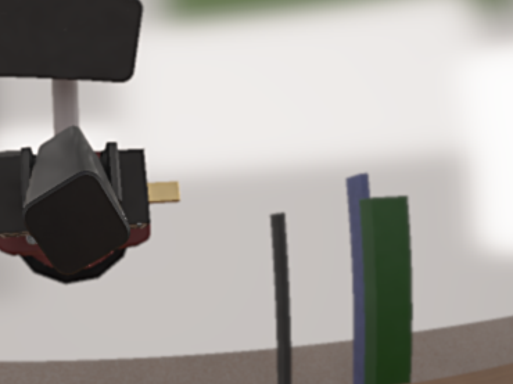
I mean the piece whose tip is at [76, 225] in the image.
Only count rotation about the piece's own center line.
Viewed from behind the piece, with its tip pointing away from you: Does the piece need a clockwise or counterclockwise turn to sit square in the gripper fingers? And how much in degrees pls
28° counterclockwise
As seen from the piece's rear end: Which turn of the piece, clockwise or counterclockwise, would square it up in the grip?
Counterclockwise
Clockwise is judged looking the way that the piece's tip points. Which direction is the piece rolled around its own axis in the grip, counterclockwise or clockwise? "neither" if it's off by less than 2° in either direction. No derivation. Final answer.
Clockwise
